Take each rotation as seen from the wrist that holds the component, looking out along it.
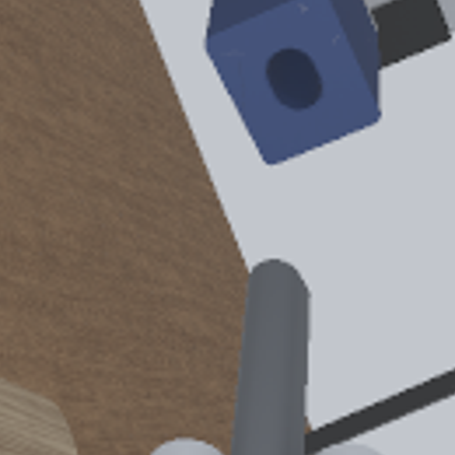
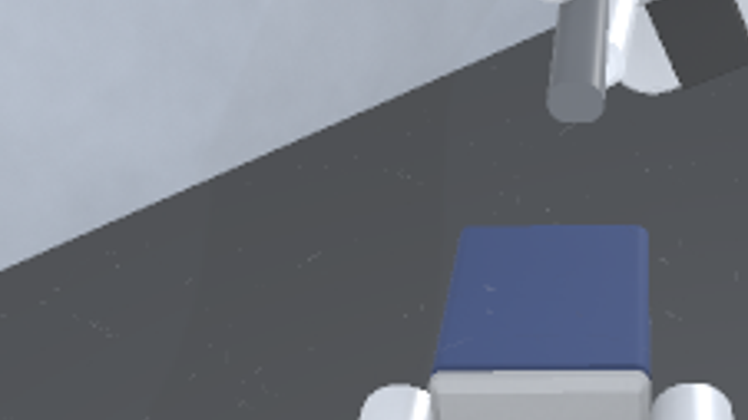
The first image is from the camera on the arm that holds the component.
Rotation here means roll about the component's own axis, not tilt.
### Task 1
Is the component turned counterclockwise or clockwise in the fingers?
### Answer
Counterclockwise
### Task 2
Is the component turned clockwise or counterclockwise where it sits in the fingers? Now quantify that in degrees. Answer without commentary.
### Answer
Counterclockwise, 24 degrees
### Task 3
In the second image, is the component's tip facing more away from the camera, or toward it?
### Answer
Toward
